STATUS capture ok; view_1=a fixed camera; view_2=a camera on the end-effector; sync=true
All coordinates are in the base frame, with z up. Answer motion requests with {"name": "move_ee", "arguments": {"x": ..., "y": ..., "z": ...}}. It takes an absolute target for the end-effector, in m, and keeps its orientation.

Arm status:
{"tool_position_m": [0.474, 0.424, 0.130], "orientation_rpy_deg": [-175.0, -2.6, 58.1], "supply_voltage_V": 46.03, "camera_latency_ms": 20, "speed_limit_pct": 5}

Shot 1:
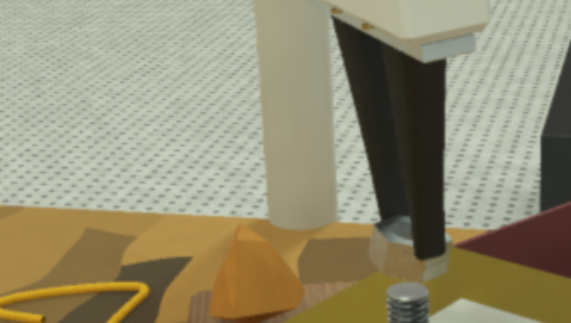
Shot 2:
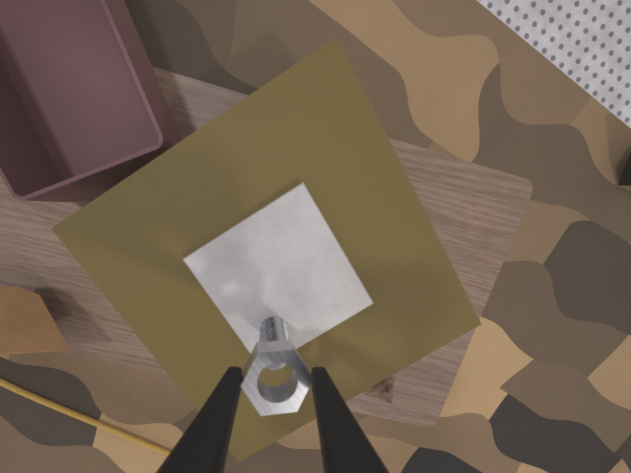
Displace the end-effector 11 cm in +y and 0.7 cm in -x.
{"name": "move_ee", "arguments": {"x": 0.467, "y": 0.534, "z": 0.130}}
